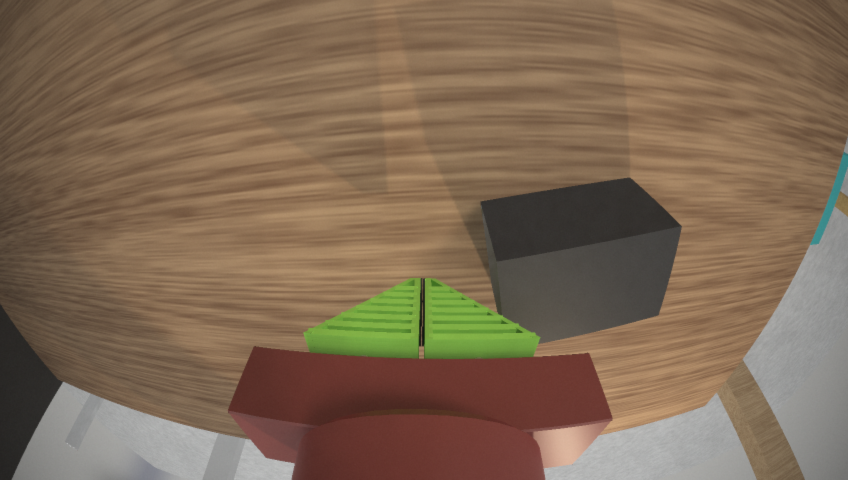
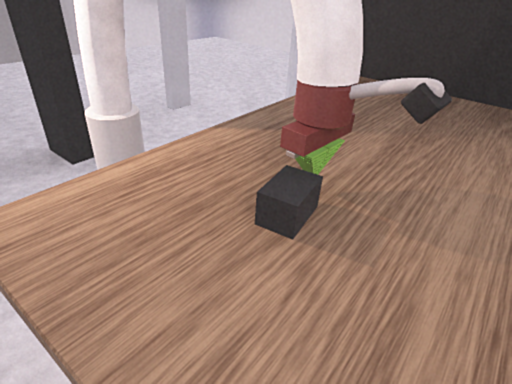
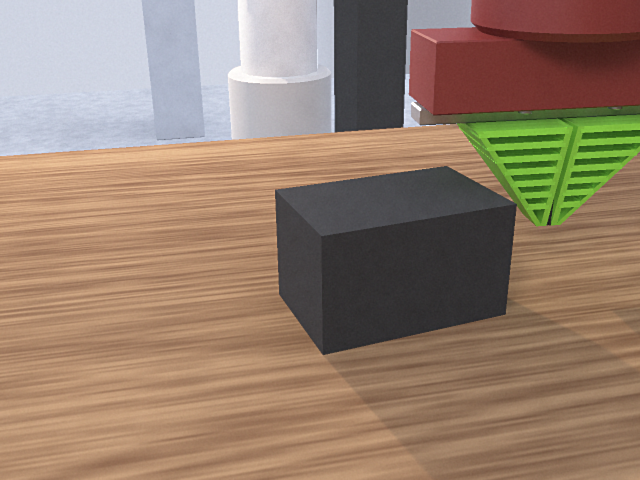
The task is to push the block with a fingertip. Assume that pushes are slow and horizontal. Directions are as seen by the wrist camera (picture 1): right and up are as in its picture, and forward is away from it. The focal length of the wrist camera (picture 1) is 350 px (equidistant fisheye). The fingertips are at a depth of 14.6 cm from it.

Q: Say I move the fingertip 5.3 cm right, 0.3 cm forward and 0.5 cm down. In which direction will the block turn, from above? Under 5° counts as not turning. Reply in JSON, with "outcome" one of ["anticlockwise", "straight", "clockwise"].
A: {"outcome": "anticlockwise"}

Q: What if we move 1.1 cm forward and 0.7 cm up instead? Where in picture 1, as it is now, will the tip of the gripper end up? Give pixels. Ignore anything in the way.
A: (422, 271)

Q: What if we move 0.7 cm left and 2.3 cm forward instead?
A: (408, 283)
